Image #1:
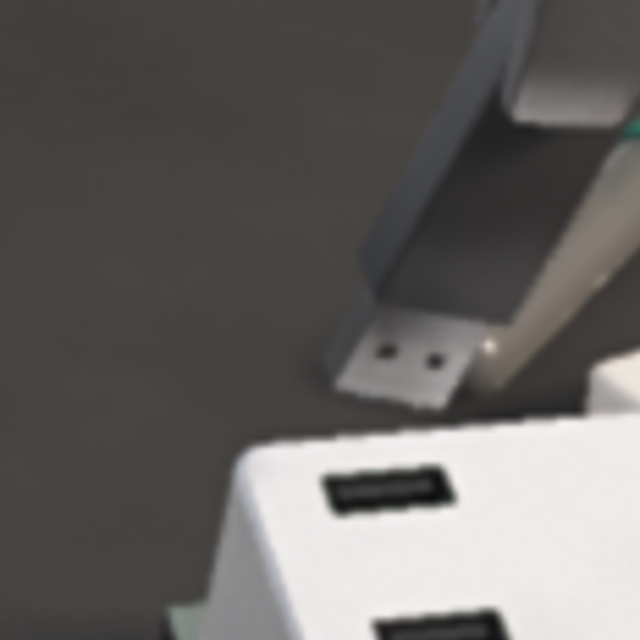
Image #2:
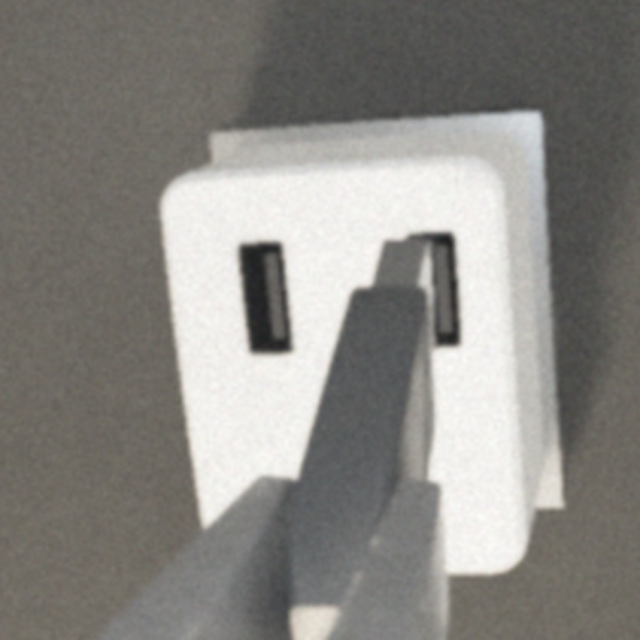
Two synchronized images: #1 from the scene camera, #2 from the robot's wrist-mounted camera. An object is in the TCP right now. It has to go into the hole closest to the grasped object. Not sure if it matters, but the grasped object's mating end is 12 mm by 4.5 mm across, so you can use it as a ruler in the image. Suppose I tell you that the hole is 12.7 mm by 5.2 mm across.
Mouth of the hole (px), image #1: (388, 490)
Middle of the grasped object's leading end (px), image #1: (381, 384)
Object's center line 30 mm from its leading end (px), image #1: (514, 151)
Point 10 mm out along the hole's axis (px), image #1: (405, 419)
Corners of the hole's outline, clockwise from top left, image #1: (319, 476), (442, 465), (457, 504), (333, 516)
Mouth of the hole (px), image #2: (434, 290)
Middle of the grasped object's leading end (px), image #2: (409, 292)
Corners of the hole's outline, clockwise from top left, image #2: (405, 234), (453, 231), (462, 346), (414, 348)
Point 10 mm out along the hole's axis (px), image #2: (417, 312)
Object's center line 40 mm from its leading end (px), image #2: (352, 561)
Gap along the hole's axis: 14.9 mm
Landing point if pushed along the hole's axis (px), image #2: (434, 261)
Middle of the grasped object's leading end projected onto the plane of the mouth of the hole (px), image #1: (356, 491)
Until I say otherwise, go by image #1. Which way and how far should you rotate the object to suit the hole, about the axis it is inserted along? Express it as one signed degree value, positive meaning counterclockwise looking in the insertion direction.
+4°
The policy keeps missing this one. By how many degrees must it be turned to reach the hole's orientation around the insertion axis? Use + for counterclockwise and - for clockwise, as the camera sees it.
4°
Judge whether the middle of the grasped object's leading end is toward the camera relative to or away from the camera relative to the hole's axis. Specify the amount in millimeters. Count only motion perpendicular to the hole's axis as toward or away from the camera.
Toward, 1.1 mm
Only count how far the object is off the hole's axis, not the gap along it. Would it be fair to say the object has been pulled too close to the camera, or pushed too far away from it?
pulled
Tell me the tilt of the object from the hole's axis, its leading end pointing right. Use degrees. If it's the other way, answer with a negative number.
-14
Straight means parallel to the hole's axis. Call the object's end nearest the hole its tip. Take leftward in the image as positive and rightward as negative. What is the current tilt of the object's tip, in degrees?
14°
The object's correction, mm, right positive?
3.0 mm
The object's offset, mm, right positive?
-3.0 mm
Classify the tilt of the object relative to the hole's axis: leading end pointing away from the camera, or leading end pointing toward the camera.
Toward
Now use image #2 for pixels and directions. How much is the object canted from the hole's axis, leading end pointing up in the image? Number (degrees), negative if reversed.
16
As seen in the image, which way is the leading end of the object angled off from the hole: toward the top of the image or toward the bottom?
top
